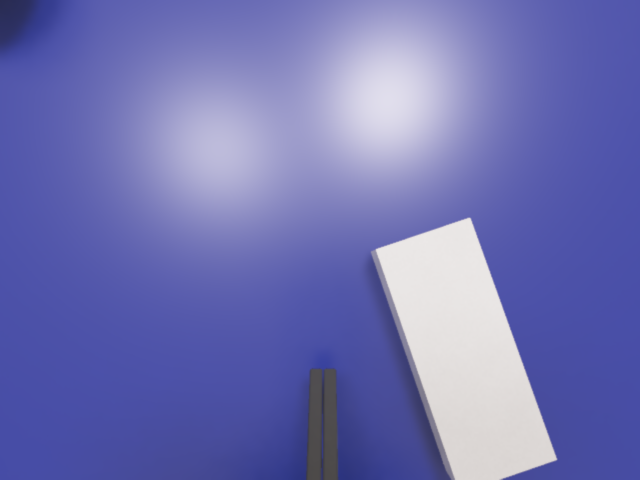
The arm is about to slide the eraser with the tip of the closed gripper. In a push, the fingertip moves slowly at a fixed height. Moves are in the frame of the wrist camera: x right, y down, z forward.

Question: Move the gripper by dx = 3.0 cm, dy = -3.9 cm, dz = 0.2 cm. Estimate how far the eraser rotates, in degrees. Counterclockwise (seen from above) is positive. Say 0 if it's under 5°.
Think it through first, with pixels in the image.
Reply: The push goes from (322, 379) to (446, 217).
In the image, it goes mostly up.
The center of mass is at (457, 348).
The push's line passes left of the center of mass.
Pushing up, left of the center of mass, turns it clockwise.
Answer: -30
